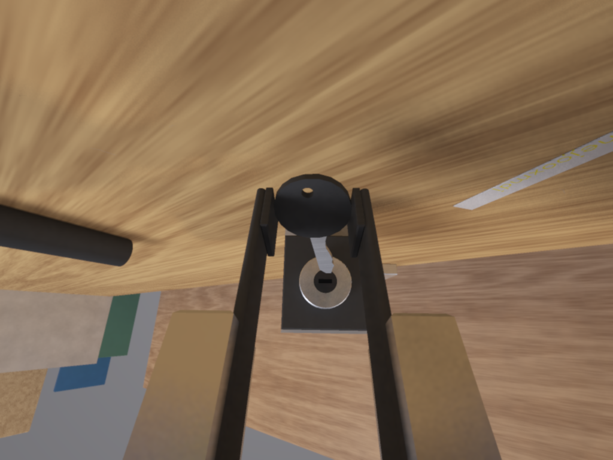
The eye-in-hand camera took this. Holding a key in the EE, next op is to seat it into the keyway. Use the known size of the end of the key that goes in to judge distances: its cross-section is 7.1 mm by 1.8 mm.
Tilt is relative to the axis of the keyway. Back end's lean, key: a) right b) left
b

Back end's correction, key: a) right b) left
a

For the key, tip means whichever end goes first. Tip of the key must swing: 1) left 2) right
1

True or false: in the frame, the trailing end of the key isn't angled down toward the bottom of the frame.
True
